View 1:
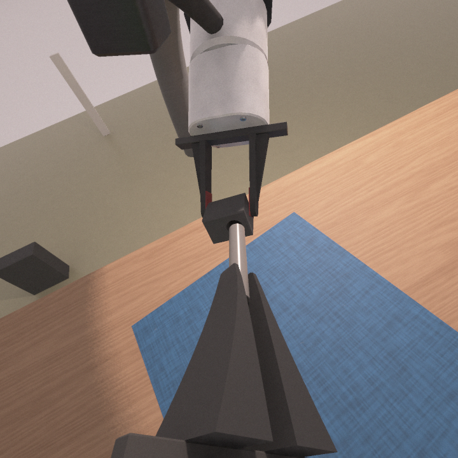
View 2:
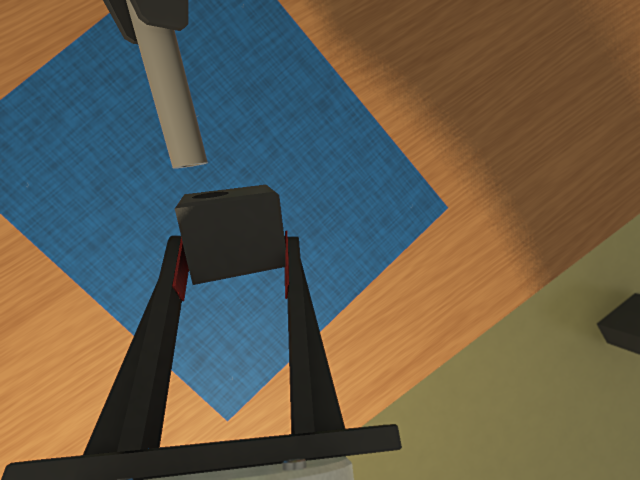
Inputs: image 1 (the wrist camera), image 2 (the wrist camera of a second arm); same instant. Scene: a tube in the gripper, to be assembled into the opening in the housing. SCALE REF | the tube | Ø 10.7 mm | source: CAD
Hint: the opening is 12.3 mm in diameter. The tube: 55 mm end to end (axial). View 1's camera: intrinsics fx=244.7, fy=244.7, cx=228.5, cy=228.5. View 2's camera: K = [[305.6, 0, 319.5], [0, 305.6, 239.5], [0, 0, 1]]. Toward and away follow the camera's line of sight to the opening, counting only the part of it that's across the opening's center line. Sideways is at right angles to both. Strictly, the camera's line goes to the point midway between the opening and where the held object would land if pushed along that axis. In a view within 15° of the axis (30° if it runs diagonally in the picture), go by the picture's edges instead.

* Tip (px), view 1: [236, 229]
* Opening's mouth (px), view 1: [234, 227]
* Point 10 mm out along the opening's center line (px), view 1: [233, 235]
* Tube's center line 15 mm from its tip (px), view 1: [237, 245]
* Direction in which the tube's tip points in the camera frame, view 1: [0.00, -0.65, 0.76]
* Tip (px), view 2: [190, 165]
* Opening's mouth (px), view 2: [210, 195]
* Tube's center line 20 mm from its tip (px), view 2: [173, 98]
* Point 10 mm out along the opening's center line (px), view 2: [205, 165]
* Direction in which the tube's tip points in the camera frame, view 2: [0.17, 0.96, 0.23]
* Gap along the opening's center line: 10.7 mm
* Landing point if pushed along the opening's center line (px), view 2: [197, 198]
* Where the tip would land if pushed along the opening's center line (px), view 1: [237, 220]
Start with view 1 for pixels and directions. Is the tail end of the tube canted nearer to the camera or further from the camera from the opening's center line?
Further
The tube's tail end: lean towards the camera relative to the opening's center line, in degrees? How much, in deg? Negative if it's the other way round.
-4
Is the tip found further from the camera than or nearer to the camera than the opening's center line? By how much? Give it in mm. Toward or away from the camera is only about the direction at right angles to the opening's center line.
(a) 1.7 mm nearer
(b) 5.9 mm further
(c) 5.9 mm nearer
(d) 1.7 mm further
c
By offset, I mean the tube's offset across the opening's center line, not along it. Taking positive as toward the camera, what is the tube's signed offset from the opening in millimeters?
+5.9 mm
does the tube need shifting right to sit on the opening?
no
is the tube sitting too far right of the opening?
yes
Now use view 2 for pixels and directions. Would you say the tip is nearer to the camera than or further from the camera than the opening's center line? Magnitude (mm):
4.3 mm nearer
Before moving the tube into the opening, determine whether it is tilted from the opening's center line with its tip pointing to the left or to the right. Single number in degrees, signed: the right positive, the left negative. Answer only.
3
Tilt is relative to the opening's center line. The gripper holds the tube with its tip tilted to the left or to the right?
The tip is tilted to the right.
